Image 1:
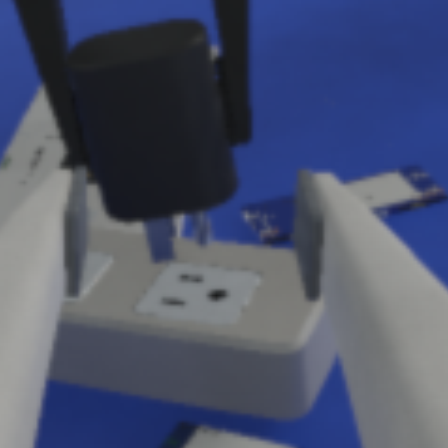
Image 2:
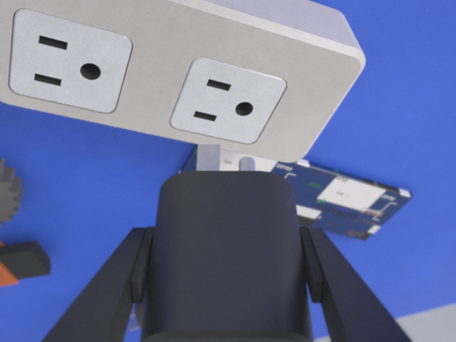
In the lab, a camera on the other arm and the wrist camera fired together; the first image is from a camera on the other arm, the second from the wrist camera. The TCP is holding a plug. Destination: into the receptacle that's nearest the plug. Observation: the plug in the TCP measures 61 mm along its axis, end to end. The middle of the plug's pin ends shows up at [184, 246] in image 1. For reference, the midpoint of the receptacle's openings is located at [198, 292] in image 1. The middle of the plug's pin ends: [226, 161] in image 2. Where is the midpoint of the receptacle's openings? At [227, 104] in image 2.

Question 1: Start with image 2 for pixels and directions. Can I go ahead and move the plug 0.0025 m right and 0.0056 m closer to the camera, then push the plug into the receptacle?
Not yet. Swing the plug's tail end 5° right, pivoting on its tip. Turn it 21° clockwise, as seen from its tail end. Then make that move, and guide it straight in.
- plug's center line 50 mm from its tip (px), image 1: [144, 79]
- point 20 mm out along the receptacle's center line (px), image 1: [191, 232]
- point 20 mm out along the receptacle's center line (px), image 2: [233, 148]
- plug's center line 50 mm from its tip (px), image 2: [226, 315]
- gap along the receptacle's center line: 0.0191 m
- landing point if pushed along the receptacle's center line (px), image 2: [221, 119]
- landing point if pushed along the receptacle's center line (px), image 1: [191, 304]
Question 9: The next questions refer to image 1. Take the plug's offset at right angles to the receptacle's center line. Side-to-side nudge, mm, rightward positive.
2.4 mm
